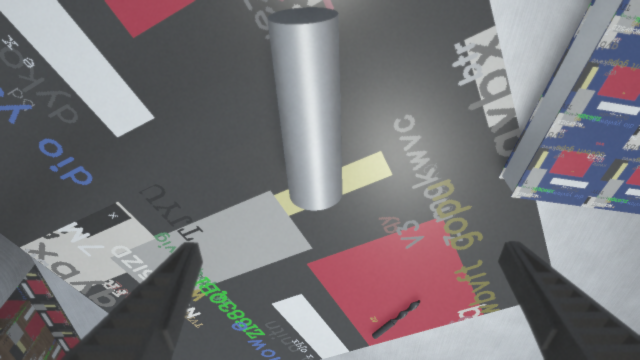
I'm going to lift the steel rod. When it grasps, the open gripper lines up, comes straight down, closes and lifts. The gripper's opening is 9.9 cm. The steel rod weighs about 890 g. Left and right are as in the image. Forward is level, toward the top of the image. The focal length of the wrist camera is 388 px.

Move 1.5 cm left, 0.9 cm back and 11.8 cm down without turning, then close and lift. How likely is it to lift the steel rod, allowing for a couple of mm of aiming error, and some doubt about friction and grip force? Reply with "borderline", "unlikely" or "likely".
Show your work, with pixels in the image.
Open fingertips: (227, 115) and (395, 115)
Their height above the table: 1.7 cm
Way in: clear.
The fingers overlap it by 1.9 cm from their tips.
Width at the pads: 3.5 cm
Once gripped, the pads press on it head-on.
Weight: about 890 g
Center of mass: (310, 117), 0.1 cm horizontally from the middle of where it's gripped
The pads can hold that.
Answer: likely
